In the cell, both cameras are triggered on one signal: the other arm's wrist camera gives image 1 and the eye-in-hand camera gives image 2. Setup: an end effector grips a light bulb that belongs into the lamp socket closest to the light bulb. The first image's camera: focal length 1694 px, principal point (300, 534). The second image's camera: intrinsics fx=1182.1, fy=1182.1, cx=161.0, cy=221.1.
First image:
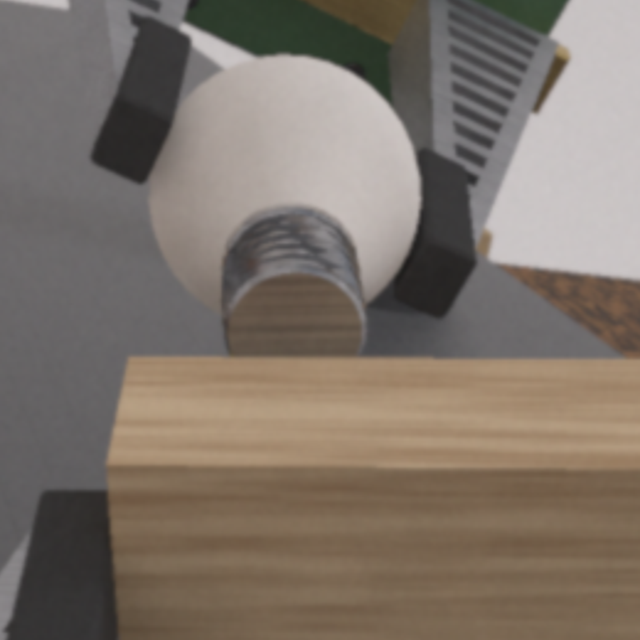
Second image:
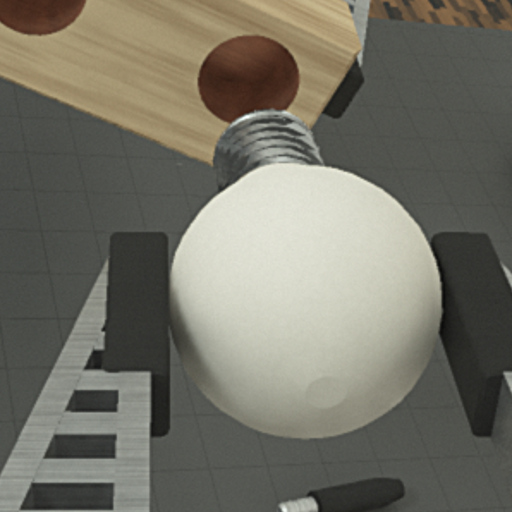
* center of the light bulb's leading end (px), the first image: (295, 333)
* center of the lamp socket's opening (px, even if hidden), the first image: (288, 477)
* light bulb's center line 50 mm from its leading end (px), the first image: (282, 160)
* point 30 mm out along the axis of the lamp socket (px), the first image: (293, 341)
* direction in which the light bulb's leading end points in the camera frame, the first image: [0.04, 0.57, -0.82]
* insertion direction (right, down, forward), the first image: [-0.01, 0.55, -0.83]
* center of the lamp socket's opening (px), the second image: (248, 81)
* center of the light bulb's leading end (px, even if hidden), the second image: (264, 153)
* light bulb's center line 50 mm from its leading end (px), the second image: (317, 359)
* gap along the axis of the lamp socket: 28.2 mm
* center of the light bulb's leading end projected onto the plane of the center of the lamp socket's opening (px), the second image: (252, 72)
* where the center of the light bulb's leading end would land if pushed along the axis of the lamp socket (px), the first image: (291, 461)
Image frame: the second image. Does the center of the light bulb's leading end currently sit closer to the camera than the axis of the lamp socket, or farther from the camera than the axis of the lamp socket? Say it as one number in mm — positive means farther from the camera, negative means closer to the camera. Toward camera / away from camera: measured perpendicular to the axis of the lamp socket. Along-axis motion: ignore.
-1.7
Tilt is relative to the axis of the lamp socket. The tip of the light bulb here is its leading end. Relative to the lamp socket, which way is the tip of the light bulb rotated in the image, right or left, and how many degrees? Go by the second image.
Left, 3 degrees
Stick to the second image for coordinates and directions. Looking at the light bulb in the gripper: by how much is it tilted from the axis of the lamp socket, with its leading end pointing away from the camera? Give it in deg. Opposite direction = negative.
-1
